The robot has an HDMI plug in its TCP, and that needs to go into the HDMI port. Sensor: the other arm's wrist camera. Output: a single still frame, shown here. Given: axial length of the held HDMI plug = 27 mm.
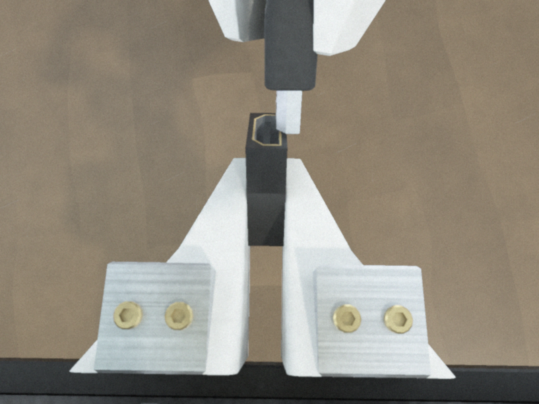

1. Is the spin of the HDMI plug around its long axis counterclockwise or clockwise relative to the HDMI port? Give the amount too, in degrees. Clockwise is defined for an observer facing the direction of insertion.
1° counterclockwise
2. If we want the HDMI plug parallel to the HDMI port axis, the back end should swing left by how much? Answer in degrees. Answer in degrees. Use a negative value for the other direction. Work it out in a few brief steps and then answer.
Tip at [286, 121]
20 mm back along its center line: [290, 17]
If it were straight, that would be at [290, 18]
The difference has a component of 0.2 px right
At about 5.47 px/mm, that's 0.2 / 5.47 = 0.0 mm
Its back end leans asin(0.0 / 20) = 0° that way
Final answer: 0
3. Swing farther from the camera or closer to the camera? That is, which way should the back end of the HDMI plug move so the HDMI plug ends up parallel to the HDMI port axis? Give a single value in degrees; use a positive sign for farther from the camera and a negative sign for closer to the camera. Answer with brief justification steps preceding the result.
If it were straight, the HDMI plug would be seen about 67° from end-on
It's seen about 69° from end-on
Its back end leans 69 - 67 = 2° farther from the camera, so its tip points closer to the camera
Final answer: -2
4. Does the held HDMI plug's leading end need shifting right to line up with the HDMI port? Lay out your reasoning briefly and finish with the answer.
Tip at [286, 121], HDMI port at [267, 129]
Gap along the axis ≈ 0.3 mm
Pushed straight in, it lands at [286, 122]
Its miss has a component of 19.4 px right
Scale that way ≈ 4.82 px/mm
Offset = 19.4 / 4.82 = 4.0 mm
Final answer: no
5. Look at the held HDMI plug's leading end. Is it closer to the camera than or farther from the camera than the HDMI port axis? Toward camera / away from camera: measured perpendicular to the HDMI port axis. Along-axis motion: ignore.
farther
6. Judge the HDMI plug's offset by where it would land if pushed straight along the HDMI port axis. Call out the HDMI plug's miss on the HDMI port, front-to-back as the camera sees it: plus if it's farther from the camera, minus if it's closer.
+3.5 mm
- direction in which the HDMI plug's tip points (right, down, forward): [-0.01, 0.84, 0.54]
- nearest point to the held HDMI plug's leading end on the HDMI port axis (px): [267, 127]
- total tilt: 1°
